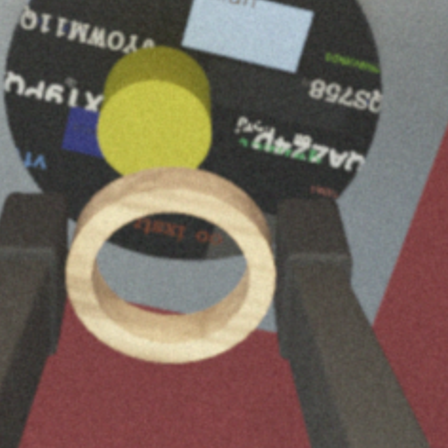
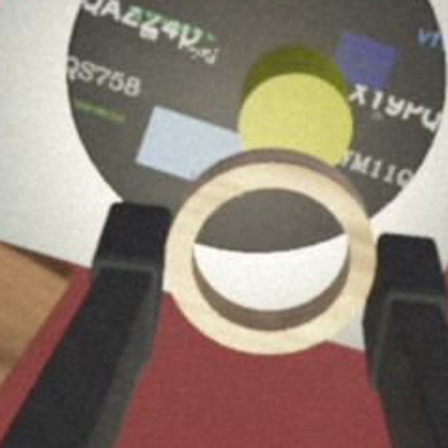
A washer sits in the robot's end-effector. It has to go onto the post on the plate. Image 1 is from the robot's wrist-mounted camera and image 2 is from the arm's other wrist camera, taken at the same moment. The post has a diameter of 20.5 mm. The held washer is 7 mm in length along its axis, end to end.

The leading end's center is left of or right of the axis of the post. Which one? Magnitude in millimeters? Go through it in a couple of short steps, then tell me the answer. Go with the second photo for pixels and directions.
Leading end at (270, 241), post at (295, 127)
Gap along the axis ≈ 42.9 mm
Pushed straight on, it lands at (272, 130)
Its miss has a component of 23.2 px left
Scale that way ≈ 5.56 px/mm
Offset = 23.2 / 5.56 = 4.2 mm
Final answer: left, 4.2 mm

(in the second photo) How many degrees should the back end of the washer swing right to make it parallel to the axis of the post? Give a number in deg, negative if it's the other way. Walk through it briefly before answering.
Leading end at (270, 241)
10 mm back along its center line: (271, 272)
If it were straight, that would be at (270, 275)
The difference has a component of 1.3 px right
At about 7.38 px/mm, that's 1.3 / 7.38 = 0.2 mm
Its back end leans asin(0.2 / 10) = 1° that way, so its leading end points left
Final answer: -1
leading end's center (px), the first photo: (172, 253)
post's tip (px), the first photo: (154, 133)
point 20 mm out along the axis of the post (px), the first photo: (150, 185)
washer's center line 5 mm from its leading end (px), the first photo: (171, 273)
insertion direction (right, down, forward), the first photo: [-0.03, -0.39, 0.92]
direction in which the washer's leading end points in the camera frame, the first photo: [-0.02, -0.43, 0.90]
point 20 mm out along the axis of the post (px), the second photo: (297, 172)
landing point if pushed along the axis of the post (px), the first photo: (177, 127)
